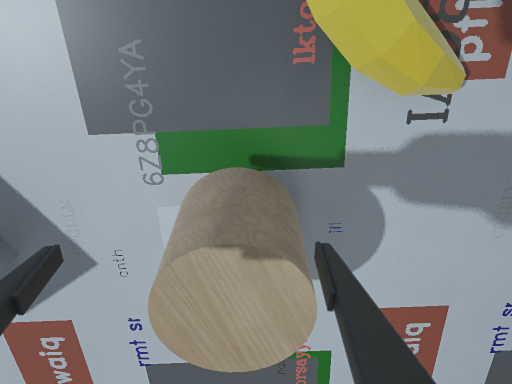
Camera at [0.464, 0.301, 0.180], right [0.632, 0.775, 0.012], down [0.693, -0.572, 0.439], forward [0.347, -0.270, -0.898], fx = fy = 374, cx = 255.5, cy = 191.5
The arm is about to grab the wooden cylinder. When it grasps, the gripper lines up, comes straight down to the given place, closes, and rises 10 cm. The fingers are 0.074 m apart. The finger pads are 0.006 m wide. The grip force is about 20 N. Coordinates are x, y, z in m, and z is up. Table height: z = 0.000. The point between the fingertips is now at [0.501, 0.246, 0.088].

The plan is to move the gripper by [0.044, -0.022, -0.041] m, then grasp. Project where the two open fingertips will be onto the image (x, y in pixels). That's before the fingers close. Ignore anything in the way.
[151, 286] and [315, 284]

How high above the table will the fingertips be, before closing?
0.047 m

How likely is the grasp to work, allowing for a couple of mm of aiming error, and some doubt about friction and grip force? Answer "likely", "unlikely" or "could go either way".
likely

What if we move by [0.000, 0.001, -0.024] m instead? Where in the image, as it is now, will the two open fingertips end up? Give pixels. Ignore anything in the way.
[96, 209] and [307, 207]

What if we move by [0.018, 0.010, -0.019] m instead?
[146, 239] and [358, 237]

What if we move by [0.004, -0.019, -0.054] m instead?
[98, 208] and [266, 206]

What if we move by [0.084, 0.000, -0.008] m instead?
[247, 377] and [435, 375]
